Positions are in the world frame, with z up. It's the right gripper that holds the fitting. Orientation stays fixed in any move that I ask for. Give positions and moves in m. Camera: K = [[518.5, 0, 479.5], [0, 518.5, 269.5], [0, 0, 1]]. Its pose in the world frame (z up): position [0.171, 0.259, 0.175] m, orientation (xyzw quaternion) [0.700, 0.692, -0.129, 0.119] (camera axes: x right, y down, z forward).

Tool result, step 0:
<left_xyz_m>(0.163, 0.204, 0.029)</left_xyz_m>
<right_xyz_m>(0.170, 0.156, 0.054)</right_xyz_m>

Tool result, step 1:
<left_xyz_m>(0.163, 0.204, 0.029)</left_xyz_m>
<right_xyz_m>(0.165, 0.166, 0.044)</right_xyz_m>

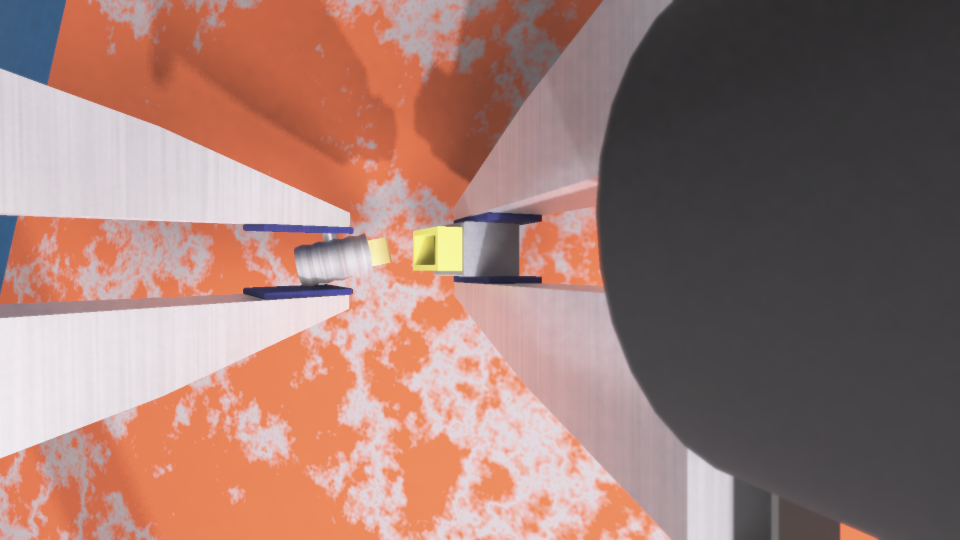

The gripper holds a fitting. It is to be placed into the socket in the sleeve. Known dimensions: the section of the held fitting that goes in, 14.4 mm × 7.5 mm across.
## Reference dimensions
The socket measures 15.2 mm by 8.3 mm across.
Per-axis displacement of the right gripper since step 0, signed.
(-0.005, 0.010, -0.010)
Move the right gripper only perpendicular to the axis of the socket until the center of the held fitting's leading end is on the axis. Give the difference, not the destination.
(0.001, 0.016, 0.015)
